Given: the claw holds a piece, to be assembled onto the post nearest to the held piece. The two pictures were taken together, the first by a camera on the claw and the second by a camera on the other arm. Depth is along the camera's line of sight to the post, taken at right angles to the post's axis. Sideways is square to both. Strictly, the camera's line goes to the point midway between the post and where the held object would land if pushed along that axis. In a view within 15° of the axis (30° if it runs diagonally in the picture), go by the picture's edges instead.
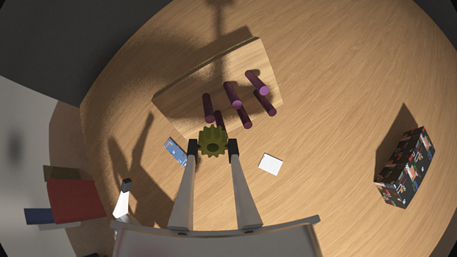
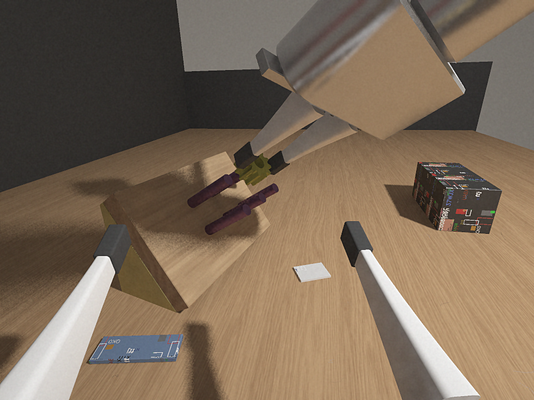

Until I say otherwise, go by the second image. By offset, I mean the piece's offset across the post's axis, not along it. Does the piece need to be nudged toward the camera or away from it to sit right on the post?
Away from it
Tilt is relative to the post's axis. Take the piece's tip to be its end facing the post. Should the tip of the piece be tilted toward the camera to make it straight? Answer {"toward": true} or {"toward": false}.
{"toward": true}
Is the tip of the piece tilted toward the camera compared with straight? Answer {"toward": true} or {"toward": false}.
{"toward": false}
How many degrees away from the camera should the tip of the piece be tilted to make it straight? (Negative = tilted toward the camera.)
-5°
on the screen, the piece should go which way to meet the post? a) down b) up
b
